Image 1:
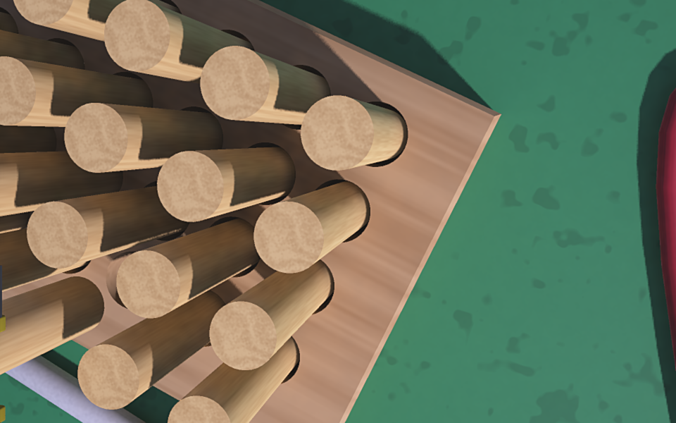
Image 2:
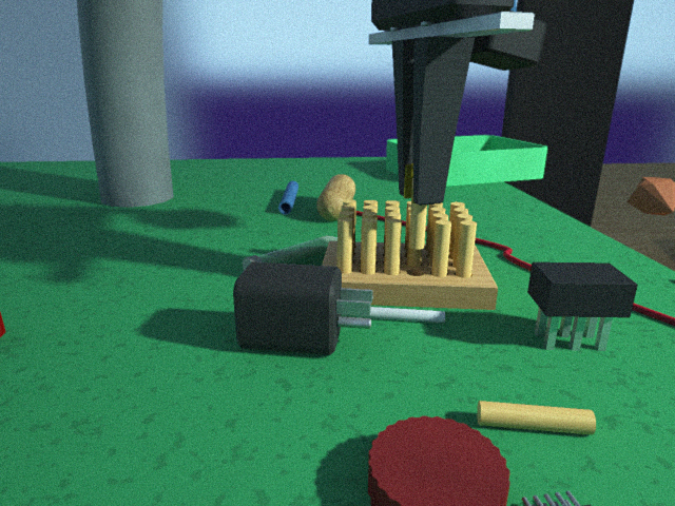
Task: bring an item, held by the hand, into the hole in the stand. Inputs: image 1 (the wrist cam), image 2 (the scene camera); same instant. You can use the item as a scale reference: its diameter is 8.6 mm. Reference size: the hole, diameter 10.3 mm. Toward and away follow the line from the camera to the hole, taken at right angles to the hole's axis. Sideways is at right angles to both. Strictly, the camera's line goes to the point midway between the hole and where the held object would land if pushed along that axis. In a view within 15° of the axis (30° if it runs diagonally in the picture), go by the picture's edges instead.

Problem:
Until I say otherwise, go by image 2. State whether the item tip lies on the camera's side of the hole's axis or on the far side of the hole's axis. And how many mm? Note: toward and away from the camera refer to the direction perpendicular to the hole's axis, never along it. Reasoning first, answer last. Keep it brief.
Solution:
Image 2: tip at (416, 246), hole at (415, 272)
Image 1: tip at (78, 304), hole at (133, 280)
Let g be the gap along the axis, d the offset away from image 2's camera, and s the offset to the right in image 2
s ≈ -0.3 mm
In image 2 it looks 14.6 mm out along the axis: 0.92 g + 0.38 d = 14.6
In image 1 it looks 8.6 mm out along the axis: 0.5 g - 0.7 d - 0.52 s = 8.6
Solving: g = 16.1 mm, d = -0.6 mm
Answer: 0.6 mm to the camera's side
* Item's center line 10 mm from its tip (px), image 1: (37, 321)
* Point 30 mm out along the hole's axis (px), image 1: (23, 326)
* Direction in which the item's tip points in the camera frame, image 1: [0.20, -0.10, 0.98]
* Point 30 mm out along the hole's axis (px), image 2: (418, 222)
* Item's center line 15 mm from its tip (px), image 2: (418, 221)
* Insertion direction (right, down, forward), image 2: [0.00, 0.94, 0.35]
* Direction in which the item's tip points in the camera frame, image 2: [0.00, 0.94, 0.35]
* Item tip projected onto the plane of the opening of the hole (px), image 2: (414, 273)
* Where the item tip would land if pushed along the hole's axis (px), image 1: (130, 282)

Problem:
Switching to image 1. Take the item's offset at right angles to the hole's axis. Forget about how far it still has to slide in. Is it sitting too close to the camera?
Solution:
No

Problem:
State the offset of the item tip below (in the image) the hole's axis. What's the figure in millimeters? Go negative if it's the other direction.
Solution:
0.1
